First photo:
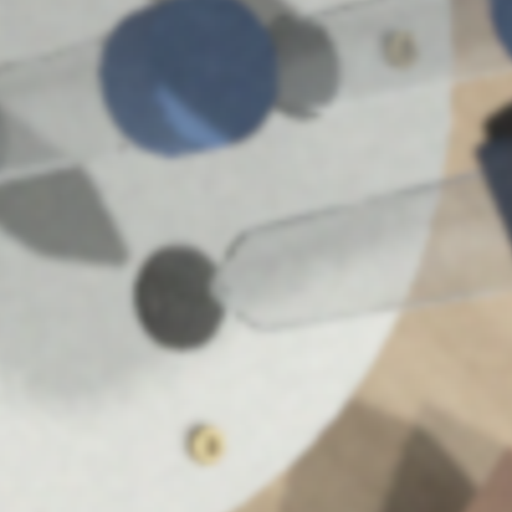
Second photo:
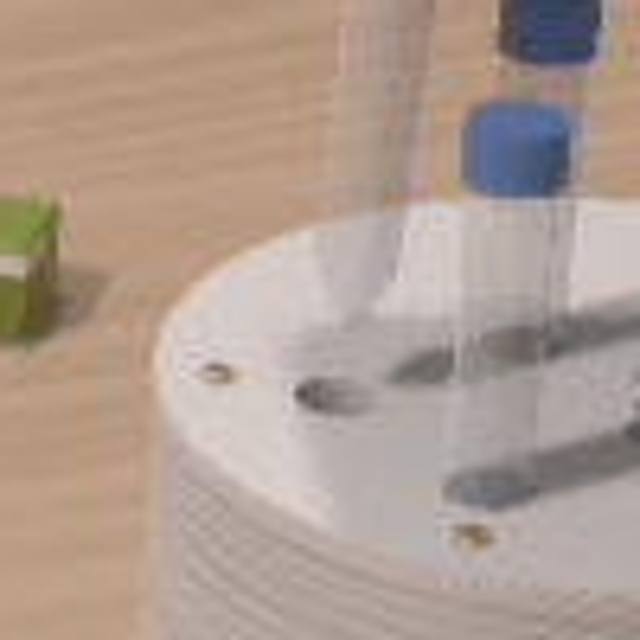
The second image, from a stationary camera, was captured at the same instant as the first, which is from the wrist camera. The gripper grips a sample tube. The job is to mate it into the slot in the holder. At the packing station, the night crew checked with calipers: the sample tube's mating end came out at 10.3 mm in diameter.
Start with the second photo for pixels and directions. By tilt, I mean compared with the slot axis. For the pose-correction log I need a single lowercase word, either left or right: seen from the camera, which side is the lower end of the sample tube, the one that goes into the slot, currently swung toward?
left
